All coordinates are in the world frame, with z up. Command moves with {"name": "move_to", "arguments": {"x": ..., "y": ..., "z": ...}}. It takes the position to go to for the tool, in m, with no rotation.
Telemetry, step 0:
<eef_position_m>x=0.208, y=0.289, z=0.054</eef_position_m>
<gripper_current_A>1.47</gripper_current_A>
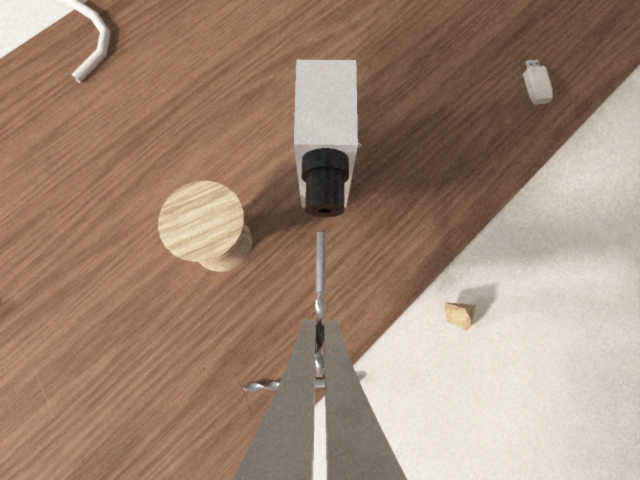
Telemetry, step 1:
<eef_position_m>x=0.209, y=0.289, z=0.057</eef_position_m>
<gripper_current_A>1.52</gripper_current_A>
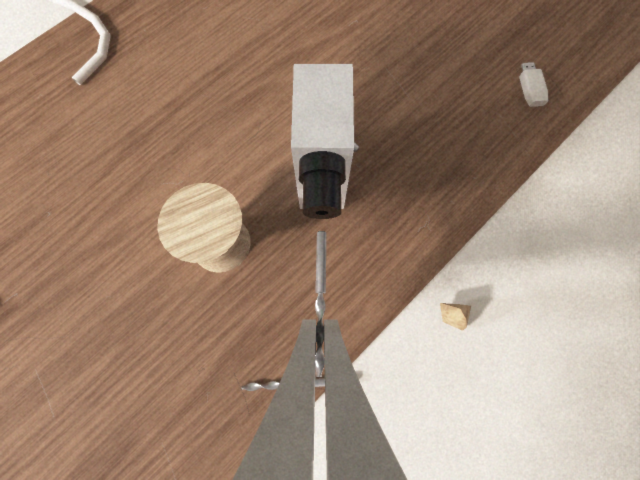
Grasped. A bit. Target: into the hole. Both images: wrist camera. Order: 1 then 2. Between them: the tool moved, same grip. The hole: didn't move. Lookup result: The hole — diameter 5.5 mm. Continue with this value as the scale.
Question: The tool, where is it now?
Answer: x=0.209, y=0.289, z=0.057
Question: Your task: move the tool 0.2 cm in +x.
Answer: {"name": "move_to", "arguments": {"x": 0.211, "y": 0.289, "z": 0.057}}
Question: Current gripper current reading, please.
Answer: 1.52 A
